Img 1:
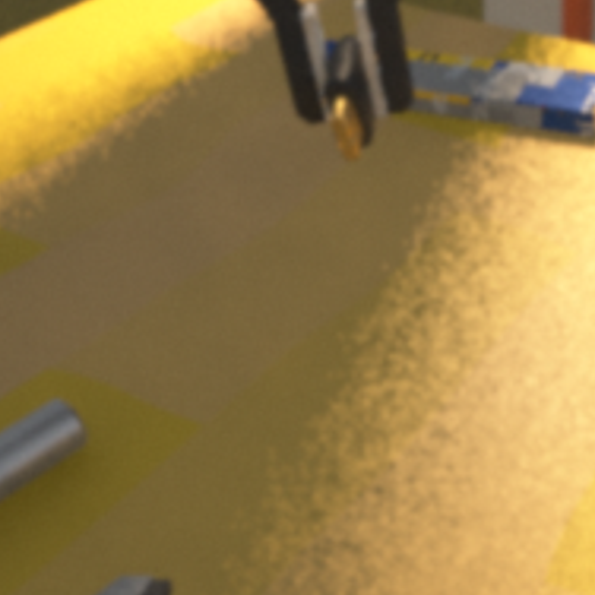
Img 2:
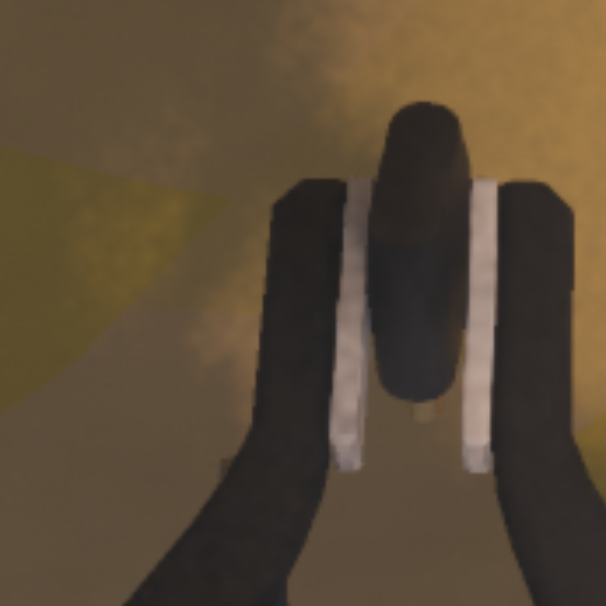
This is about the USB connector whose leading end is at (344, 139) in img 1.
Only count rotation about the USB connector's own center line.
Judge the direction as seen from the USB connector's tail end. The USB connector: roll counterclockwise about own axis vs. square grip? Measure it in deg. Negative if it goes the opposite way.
-8.0
